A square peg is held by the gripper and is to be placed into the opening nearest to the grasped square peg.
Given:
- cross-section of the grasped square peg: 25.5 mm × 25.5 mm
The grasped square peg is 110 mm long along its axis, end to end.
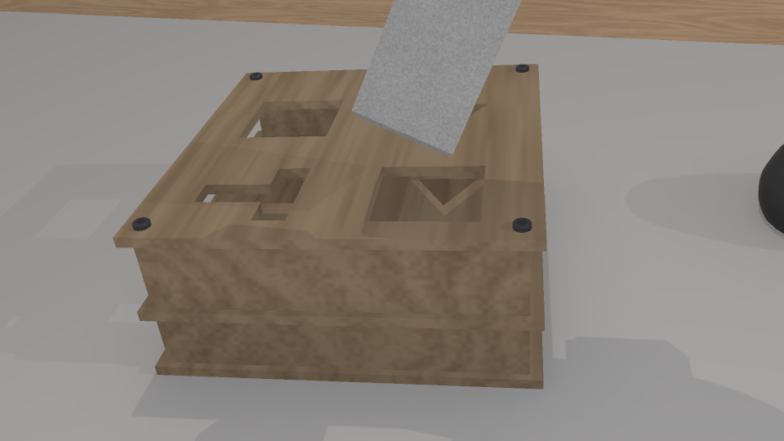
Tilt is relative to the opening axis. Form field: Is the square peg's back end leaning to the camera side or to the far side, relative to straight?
The back end leans 9° to the far side.
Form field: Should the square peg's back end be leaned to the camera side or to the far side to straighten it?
The back end should be leaned 9° to the camera side.
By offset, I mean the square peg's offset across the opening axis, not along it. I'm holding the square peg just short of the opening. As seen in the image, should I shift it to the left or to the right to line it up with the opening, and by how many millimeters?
To the right, 4.0 mm
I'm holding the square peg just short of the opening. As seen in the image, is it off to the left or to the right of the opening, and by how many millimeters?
To the left, 4.0 mm
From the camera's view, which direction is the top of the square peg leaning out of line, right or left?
Right
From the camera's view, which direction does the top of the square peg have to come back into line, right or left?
Left
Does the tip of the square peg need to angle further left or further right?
Further right
